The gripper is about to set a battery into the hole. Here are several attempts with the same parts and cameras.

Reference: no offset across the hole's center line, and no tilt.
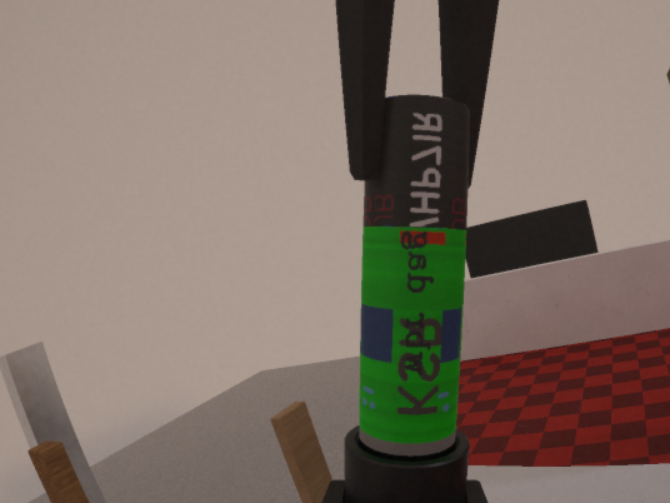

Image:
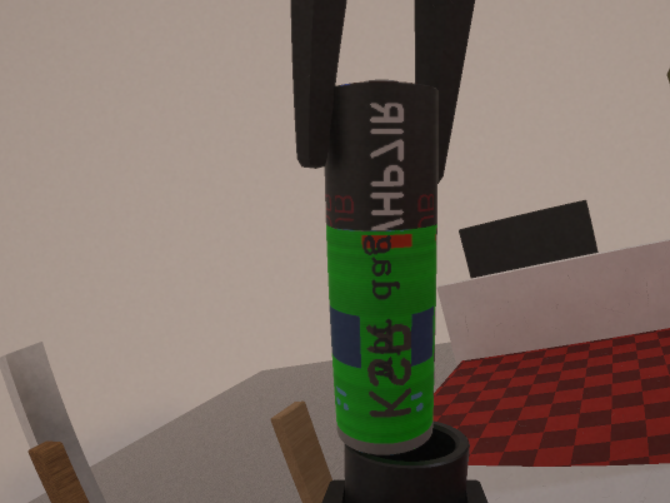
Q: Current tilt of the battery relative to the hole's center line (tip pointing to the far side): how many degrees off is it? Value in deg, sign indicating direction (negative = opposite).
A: 10

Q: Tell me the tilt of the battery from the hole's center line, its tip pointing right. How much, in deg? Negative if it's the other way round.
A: 2

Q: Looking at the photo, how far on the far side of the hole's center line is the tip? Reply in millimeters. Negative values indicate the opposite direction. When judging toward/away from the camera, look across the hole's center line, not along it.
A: 1
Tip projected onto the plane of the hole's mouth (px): (384, 436)
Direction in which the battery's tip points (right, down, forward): [0.00, 0.95, 0.32]

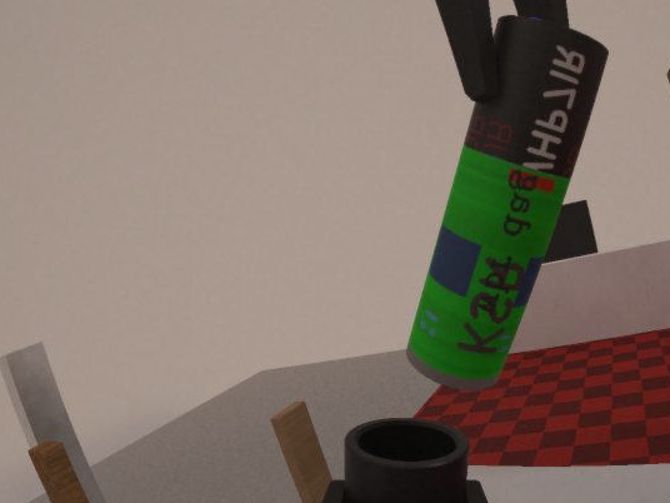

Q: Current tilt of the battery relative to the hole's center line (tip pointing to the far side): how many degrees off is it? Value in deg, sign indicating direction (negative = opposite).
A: 16

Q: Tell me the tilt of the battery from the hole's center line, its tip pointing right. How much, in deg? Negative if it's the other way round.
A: -13

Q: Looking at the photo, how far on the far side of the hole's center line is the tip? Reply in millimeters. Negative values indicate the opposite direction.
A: 4
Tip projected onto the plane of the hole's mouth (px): (448, 434)
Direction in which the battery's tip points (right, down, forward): [-0.24, 0.87, 0.43]

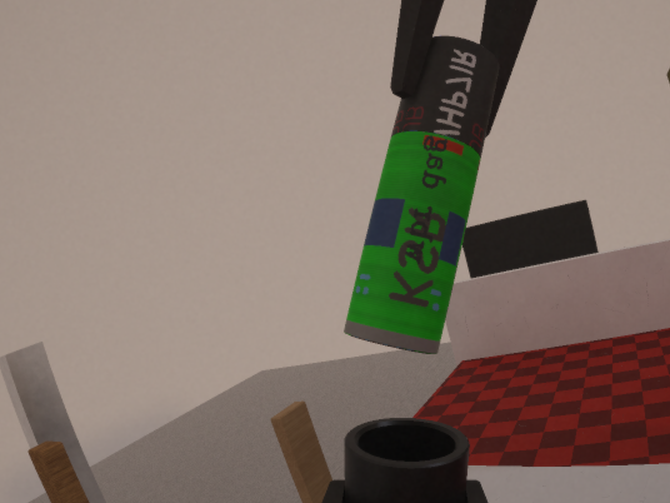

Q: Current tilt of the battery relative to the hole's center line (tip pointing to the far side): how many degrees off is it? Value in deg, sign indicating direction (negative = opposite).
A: -9

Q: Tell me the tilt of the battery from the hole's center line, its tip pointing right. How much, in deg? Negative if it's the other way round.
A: -11

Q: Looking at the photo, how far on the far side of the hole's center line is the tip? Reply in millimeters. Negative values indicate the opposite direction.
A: 5
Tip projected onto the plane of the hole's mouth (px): (387, 430)
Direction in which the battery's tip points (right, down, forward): [-0.22, 0.97, 0.00]

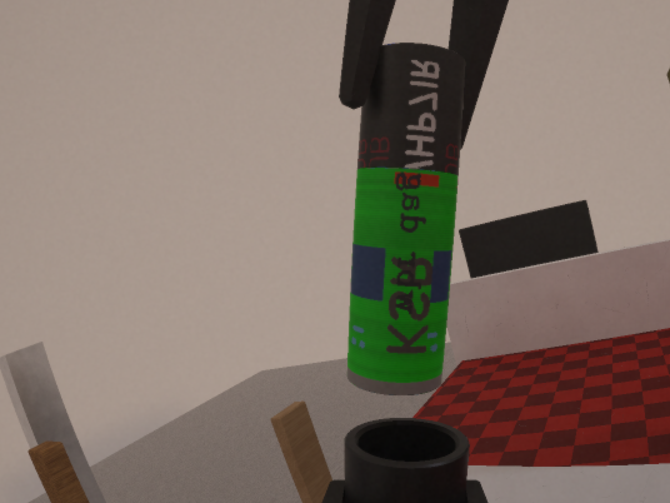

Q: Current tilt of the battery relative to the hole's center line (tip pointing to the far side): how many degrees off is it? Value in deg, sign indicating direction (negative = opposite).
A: 4

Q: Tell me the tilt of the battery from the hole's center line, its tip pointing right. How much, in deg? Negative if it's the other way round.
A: -2

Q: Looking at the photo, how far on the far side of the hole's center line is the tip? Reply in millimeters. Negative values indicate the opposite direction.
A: 5
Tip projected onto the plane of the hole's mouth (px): (392, 430)
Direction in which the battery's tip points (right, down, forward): [-0.07, 0.97, 0.22]

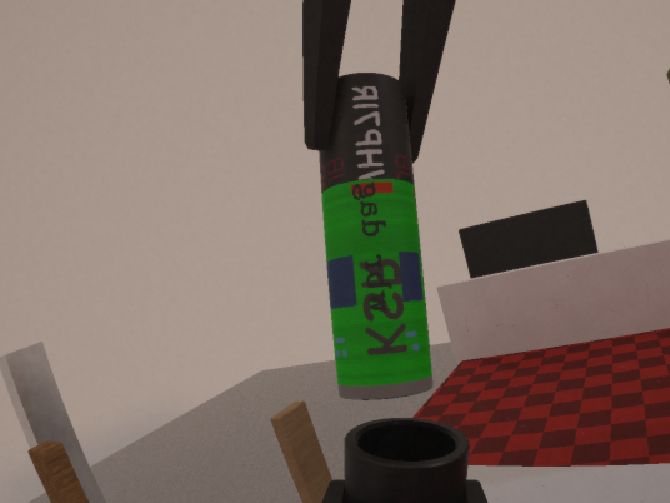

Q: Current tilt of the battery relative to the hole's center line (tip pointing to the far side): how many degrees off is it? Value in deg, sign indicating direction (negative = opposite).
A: -9

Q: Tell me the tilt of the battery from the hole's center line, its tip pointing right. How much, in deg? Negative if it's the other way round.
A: 7

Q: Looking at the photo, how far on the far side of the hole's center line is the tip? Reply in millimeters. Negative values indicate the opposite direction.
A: 4
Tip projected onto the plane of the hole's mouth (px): (385, 431)
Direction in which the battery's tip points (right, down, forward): [0.09, 1.00, 0.01]

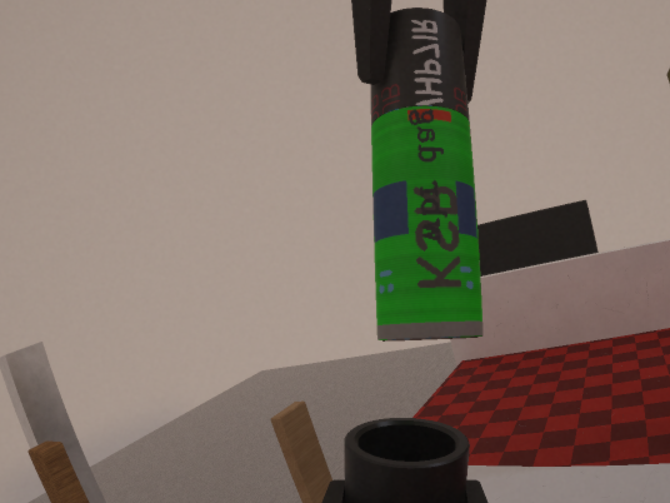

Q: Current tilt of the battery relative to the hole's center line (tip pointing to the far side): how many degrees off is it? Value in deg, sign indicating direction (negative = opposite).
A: -11

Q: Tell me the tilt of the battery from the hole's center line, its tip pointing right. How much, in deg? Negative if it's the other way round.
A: 5

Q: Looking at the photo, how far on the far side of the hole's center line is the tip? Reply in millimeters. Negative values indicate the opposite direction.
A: -5
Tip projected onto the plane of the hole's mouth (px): (425, 448)
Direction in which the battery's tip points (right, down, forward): [0.04, 1.00, -0.04]

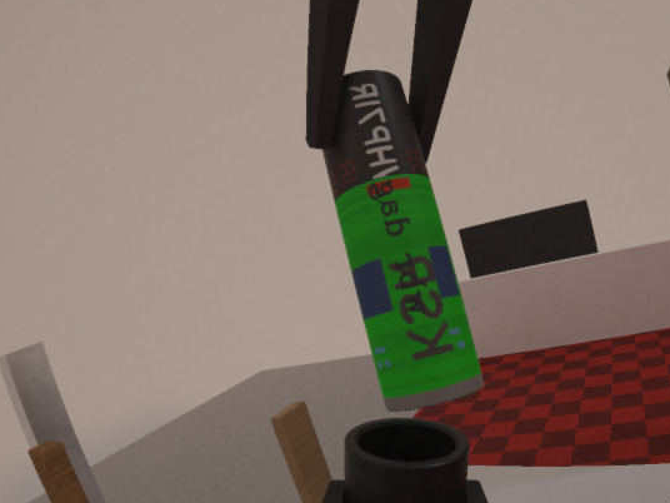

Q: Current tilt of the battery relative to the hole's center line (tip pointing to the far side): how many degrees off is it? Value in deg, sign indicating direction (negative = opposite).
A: -10

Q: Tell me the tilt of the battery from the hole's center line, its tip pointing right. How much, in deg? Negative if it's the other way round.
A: 17

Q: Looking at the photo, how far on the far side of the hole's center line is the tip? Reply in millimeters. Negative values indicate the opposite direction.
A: -3
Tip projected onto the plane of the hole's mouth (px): (432, 444)
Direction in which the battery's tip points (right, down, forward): [0.25, 0.97, -0.04]
